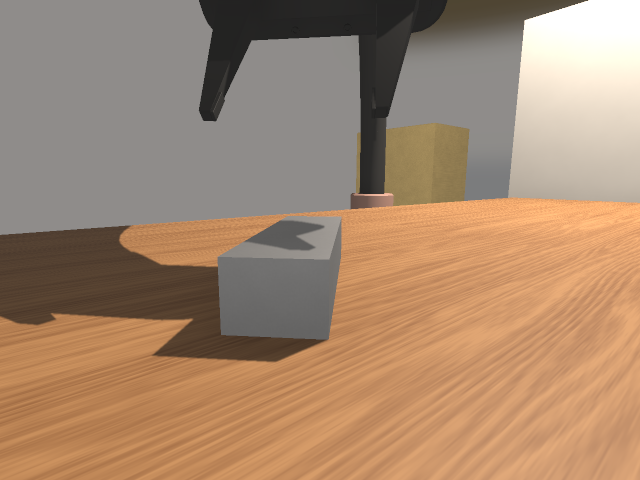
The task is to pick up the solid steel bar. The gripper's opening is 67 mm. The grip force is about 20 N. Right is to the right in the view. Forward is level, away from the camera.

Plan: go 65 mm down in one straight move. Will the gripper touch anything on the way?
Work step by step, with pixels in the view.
Path of the gripper's tip: (290, 115) to (292, 265)
Height above the table: 77 mm to 13 mm
Nothing is in the way.
Answer: No
